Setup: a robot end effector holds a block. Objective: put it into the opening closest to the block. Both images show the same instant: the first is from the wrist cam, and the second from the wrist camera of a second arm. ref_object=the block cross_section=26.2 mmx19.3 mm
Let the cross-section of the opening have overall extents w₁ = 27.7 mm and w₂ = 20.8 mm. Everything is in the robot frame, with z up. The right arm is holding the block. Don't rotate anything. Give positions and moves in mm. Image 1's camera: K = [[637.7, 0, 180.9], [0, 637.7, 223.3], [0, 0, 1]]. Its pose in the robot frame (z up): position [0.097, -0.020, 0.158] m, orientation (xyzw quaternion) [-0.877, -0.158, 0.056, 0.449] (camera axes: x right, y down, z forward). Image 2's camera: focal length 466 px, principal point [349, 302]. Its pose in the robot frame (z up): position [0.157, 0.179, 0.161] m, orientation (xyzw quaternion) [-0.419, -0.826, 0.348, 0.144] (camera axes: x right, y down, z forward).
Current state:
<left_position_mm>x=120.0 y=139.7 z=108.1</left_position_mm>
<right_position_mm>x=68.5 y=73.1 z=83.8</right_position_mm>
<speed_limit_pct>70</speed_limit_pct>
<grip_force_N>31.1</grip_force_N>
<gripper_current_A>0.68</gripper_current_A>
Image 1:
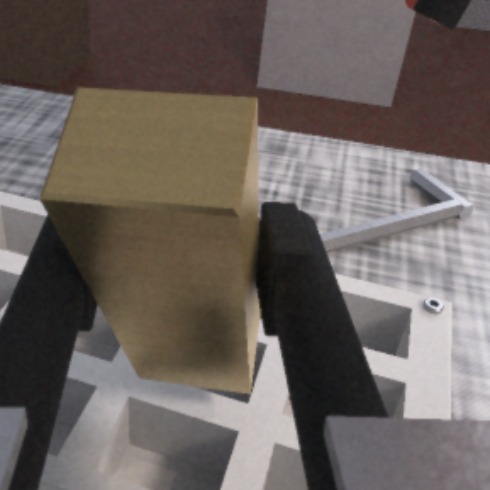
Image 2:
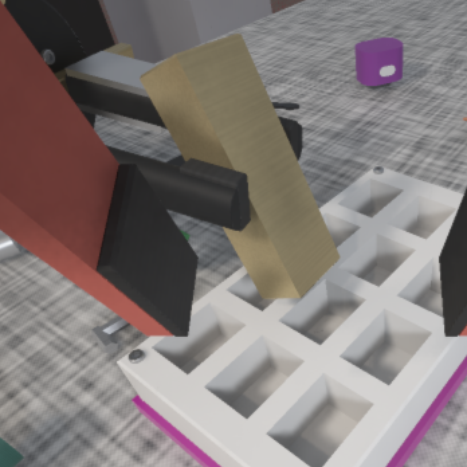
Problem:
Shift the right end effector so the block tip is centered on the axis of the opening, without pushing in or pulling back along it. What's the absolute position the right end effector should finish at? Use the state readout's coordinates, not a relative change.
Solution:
x=68.2 y=81.1 z=83.8
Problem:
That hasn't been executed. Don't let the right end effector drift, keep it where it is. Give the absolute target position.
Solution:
x=68.5 y=73.1 z=83.8
